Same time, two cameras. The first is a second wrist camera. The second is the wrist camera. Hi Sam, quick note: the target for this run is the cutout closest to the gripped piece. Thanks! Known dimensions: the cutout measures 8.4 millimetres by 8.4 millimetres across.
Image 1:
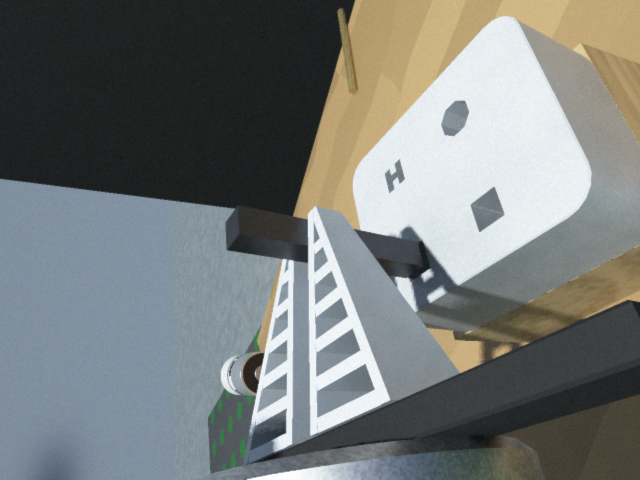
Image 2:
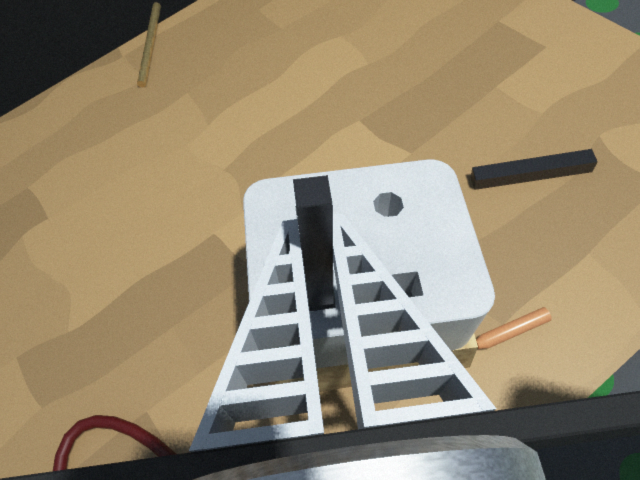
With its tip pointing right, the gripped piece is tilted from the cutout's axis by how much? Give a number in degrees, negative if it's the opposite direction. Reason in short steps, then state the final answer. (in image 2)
Tip at (319, 294)
50 mm back along its center line: (312, 195)
If it were straight, that would be at (312, 194)
The difference has a component of 0.5 px right
At about 4.85 px/mm, that's 0.5 / 4.85 = 0.1 mm
Its tail end leans asin(0.1 / 50) = 0° that way
=> 0
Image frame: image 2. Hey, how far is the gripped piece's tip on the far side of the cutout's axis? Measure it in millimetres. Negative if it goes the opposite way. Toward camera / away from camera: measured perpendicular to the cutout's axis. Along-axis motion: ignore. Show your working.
Image 2: tip at (319, 294), cutout at (319, 296)
Image 1: tip at (412, 260), cutout at (415, 261)
Let g be the gap along the axis, d the offset away from image 2's camera, and s the offset to the right in image 2
s ≈ 0.0 mm
In image 2 it looks 0.6 mm out along the axis: 0.41 g + 0.91 d = 0.6
In image 1 it looks 1.0 mm out along the axis: 0.76 g + 0.33 d - 0.55 s = 1.0
Solving: g = 1.3 mm, d = 0.1 mm
=> 0.1
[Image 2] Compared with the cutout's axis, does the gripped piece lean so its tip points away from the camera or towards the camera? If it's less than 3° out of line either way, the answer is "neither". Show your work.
Tip at (319, 294)
50 mm back along its center line: (312, 195)
If it were straight, that would be at (312, 194)
The difference has a component of 0.6 px towards the camera
At about 3.97 px/mm, that's 0.6 / 3.97 = 0.2 mm
Its tail end leans asin(0.2 / 50) = 0° that way
=> neither
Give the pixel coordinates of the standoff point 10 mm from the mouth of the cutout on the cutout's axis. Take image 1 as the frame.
(386, 255)
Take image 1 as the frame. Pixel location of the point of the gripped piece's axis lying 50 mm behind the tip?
(238, 229)
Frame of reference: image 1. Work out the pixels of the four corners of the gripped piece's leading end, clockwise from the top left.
(401, 254), (417, 241), (424, 266), (406, 278)
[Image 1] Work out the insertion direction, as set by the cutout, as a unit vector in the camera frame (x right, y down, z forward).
[0.86, 0.16, 0.48]
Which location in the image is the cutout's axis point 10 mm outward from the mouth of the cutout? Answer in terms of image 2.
(318, 281)
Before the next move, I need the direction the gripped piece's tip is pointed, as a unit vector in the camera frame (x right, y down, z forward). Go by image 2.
[0.03, 0.50, 0.86]
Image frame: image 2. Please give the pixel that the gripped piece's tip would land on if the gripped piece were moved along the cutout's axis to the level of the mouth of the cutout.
(319, 295)
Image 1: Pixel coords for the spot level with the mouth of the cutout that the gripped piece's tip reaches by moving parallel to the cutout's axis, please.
(415, 260)
